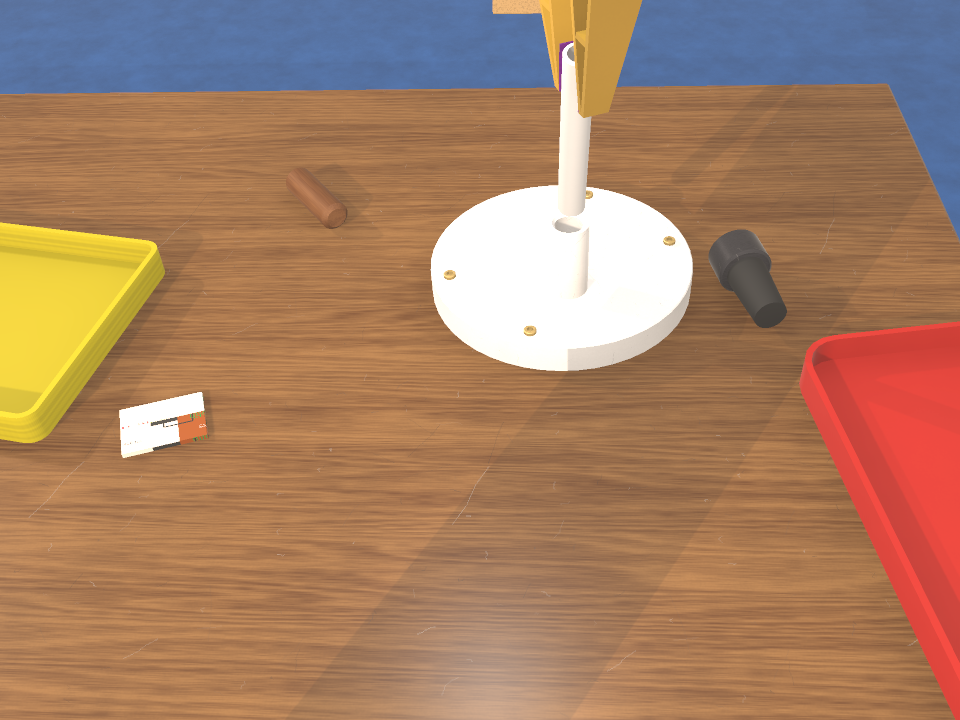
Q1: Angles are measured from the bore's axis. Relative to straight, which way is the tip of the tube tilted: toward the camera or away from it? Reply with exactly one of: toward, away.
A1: away
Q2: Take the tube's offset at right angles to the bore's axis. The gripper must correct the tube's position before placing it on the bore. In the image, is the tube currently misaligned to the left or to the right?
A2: To the right
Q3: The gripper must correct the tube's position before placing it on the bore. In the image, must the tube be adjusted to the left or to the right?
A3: To the left
